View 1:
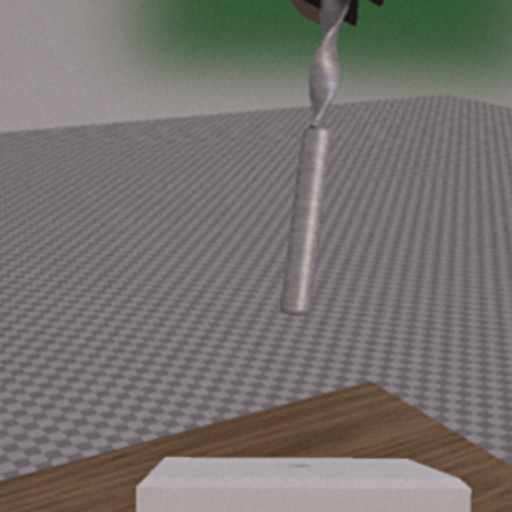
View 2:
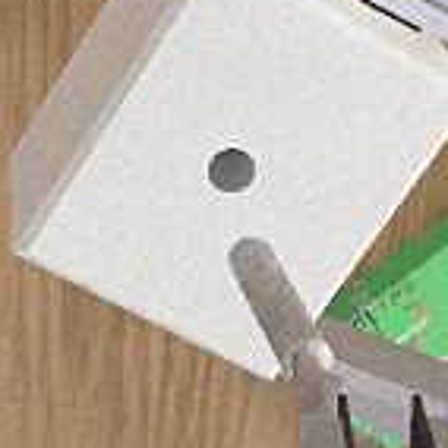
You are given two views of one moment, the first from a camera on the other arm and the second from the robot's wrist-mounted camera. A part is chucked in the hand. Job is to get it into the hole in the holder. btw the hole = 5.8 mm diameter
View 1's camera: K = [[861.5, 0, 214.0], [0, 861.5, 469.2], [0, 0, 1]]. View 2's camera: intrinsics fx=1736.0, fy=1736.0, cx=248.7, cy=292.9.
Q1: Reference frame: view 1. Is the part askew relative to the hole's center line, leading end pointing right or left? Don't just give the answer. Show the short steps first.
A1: Leading end at (294, 313)
30 mm back along its center line: (319, 118)
If it were straight, that would be at (296, 117)
The difference has a component of 22.9 px right
At about 6.5 px/mm, that's 22.9 / 6.5 = 3.5 mm
Its rear end leans asin(3.5 / 30) = 7° that way, so its leading end points left
Final answer: Left
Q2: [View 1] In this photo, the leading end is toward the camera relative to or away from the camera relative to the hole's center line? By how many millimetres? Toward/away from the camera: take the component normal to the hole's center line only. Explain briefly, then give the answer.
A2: View 1: leading end at (294, 313), hole at (292, 465)
View 2: leading end at (249, 256), hole at (231, 170)
Let g be the gap along the axis, d the offset away from view 1's camera, and s the offset to the right in view 1
s ≈ 0.0 mm
In view 1 it looks 24.0 mm out along the axis: 1.0 g + 0.08 d = 24.0
In view 2 it looks 9.2 mm out along the axis: 0.42 g - 0.72 d - 0.55 s = 9.2
Solving: g = 23.9 mm, d = 1.2 mm
Final answer: Away, 1.2 mm
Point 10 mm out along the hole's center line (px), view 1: (293, 402)
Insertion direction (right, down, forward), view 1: [0.00, 1.00, 0.09]
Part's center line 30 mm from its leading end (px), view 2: (313, 373)
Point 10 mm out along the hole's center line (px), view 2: (242, 206)
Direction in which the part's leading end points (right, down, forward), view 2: [-0.19, -0.37, 0.91]
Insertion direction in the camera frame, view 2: [-0.13, -0.47, 0.87]
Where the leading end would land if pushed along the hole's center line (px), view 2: (223, 165)
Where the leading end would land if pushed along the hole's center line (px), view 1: (292, 464)
